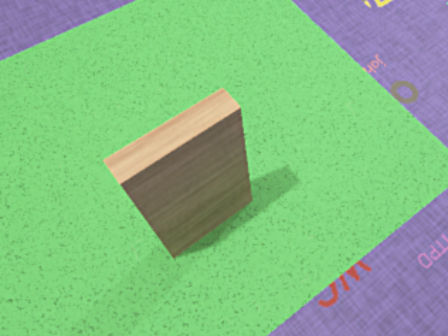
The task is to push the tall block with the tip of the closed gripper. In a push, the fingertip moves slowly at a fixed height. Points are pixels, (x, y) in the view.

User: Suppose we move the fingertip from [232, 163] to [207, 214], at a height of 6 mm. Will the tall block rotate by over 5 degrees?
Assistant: Yes.
